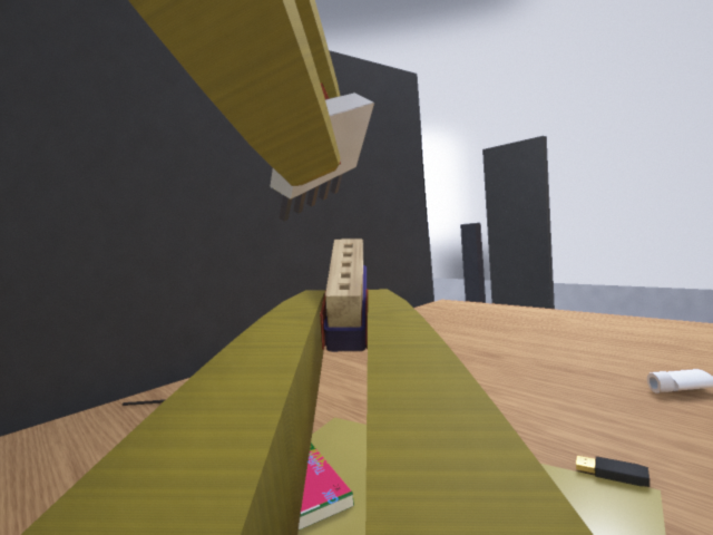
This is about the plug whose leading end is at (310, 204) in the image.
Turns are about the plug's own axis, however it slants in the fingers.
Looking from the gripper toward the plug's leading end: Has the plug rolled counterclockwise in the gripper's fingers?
no

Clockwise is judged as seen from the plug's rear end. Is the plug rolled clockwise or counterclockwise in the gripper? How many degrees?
29° clockwise

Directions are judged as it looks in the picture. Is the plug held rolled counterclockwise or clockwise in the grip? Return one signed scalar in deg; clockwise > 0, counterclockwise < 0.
+29
